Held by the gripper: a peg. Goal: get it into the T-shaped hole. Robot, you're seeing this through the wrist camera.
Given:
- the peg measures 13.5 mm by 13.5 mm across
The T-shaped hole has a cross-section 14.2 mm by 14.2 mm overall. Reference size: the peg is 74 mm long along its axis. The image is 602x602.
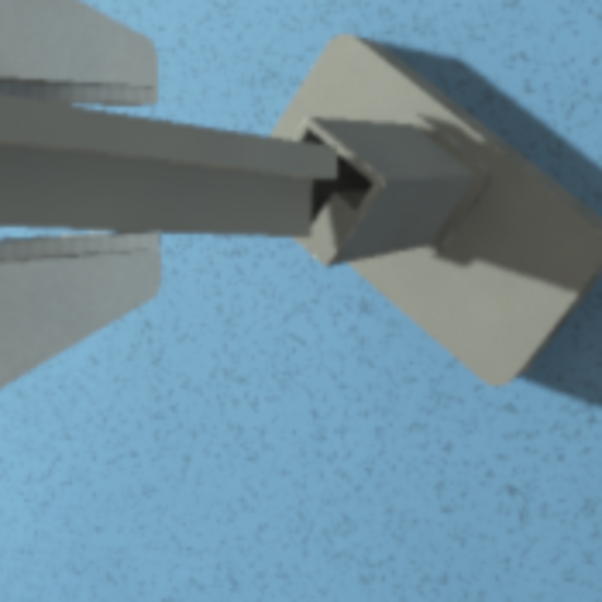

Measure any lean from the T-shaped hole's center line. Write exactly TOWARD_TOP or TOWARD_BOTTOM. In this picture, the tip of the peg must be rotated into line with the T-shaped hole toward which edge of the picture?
TOWARD_TOP
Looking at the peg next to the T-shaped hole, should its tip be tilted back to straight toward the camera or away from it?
Its tip should be tilted back away from the camera.
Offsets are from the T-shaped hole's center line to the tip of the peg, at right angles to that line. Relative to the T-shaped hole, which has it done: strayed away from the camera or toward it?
away
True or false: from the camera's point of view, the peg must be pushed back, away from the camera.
False
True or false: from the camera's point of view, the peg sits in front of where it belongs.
False
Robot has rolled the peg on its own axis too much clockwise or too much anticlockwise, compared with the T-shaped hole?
anticlockwise
